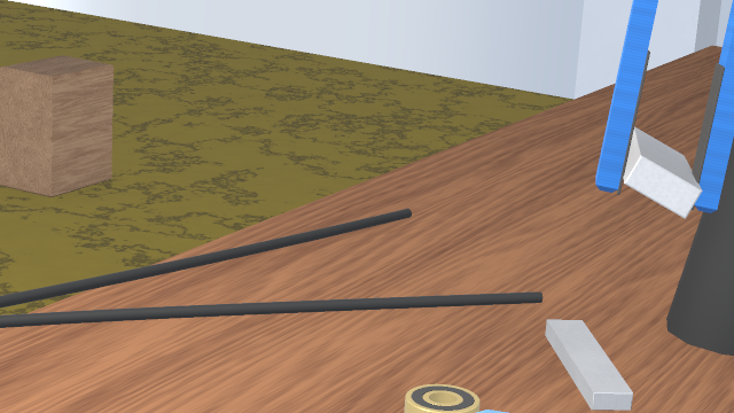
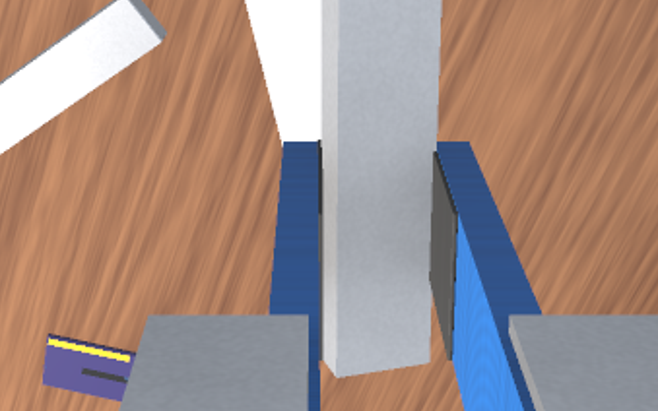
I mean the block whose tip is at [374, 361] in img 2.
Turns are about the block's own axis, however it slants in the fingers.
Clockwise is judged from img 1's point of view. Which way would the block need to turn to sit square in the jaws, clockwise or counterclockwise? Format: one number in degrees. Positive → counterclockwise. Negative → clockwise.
19
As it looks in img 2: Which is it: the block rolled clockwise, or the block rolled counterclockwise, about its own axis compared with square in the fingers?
counterclockwise
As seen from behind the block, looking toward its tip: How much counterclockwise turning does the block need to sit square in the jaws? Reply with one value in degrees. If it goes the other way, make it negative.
-19
